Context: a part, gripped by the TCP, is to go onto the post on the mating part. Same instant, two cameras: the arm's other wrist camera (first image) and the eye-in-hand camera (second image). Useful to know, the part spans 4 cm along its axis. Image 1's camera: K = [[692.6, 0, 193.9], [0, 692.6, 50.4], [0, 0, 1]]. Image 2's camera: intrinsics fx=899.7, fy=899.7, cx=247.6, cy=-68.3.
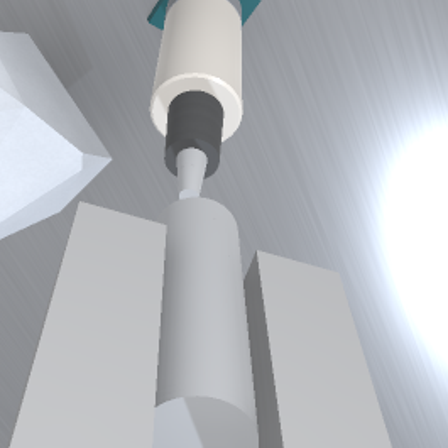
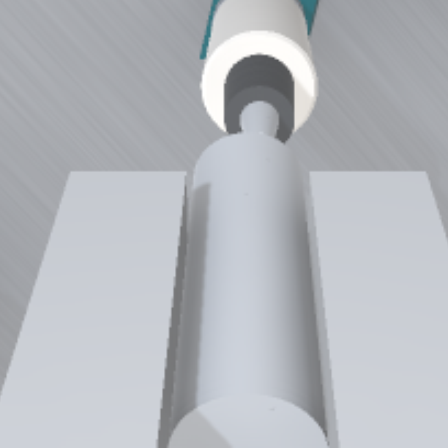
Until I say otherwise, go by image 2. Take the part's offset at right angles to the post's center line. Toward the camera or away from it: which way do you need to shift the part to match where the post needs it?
Toward
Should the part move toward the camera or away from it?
toward
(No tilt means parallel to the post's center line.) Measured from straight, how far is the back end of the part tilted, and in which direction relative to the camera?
12°, away from the camera
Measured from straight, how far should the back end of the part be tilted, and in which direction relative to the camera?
12°, toward the camera
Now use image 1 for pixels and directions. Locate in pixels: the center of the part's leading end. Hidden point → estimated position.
[195, 232]
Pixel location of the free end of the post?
[188, 196]
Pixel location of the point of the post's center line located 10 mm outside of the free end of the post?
[185, 239]
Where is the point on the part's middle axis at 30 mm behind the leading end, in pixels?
[196, 375]
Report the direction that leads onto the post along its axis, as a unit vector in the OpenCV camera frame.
[0.05, -0.52, 0.85]
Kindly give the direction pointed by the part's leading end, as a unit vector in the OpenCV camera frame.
[0.00, -0.35, 0.94]
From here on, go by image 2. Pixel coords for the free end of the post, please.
[259, 145]
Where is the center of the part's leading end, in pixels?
[248, 177]
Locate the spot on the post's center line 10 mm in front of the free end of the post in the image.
[259, 175]
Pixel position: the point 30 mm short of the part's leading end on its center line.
[248, 366]
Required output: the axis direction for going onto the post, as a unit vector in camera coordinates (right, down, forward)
[0.01, -0.15, 0.99]
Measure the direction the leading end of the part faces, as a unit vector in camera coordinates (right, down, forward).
[0.00, -0.35, 0.94]
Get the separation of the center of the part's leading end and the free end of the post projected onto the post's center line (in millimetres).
8.7 mm
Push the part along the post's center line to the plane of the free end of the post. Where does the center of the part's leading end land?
[248, 151]
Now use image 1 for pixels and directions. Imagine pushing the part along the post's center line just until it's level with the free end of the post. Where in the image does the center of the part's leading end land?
[198, 195]
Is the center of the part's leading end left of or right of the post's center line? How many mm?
right, 1.6 mm
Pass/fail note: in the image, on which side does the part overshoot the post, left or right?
Right
